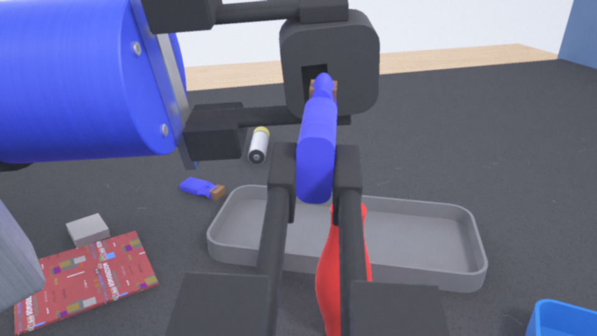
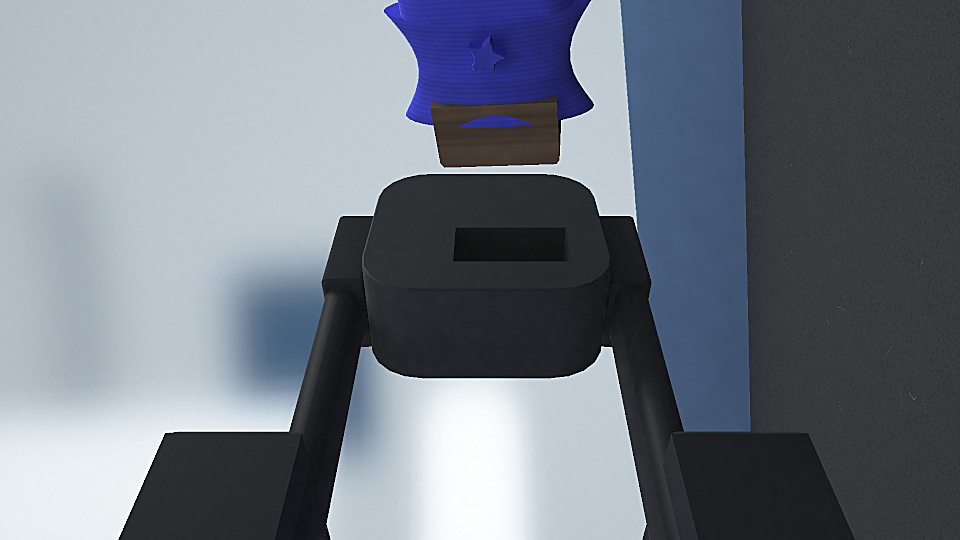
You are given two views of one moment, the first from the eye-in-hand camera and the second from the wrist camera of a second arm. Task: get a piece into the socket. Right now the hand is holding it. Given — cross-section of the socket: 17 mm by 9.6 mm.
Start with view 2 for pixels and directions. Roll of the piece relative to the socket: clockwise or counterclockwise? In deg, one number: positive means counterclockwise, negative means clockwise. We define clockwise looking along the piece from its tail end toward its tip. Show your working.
Across its tip, its midline runs from (448, 151) to (557, 147)
Matched to the socket, that would run from (448, 154) to (557, 143)
So it's rolled about 6° clockwise
Answer: -6
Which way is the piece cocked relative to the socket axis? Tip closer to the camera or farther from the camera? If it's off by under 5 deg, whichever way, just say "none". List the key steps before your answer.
If it were straight, the piece would be seen about 66° from end-on
It's seen about 57° from end-on
Its tail end leans 66 - 57 = 9° closer to the camera, so its tip points farther from the camera
Answer: Farther
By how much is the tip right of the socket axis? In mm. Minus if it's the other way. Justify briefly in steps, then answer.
Tip at (502, 149), socket at (511, 243)
Gap along the axis ≈ 14.6 mm
Pushed straight in, it lands at (501, 239)
Its miss has a component of 10.4 px left
Scale that way ≈ 6.69 px/mm
Offset = 10.4 / 6.69 = 1.6 mm
Answer: -1.6
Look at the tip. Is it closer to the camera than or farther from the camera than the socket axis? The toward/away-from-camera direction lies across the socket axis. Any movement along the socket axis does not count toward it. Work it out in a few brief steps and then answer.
View 2: tip at (502, 149), socket at (511, 243)
View 1: tip at (323, 101), socket at (315, 86)
Let g be the gap along the axis, d the offset away from view 2's camera, and s the offset to the right in view 2
s ≈ -1.6 mm
In view 2 it looks 13.1 mm out along the axis: 0.85 g + 0.52 d = 13.1
In view 1 it looks 1.4 mm across the axis (right is positive): 0.99 d - 0.15 s = 1.4
Solving: g = 14.7 mm, d = 1.2 mm
Answer: Farther
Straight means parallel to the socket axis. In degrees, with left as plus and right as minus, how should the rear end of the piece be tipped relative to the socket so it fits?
-6°
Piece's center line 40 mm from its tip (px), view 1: (315, 162)
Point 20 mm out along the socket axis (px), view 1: (321, 113)
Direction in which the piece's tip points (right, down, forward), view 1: [0.09, -0.54, 0.84]
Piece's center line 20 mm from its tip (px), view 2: (487, 6)
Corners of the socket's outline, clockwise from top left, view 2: (455, 227), (565, 227), (572, 261), (453, 261)
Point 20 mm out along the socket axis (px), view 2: (514, 115)
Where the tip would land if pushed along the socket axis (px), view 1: (318, 82)
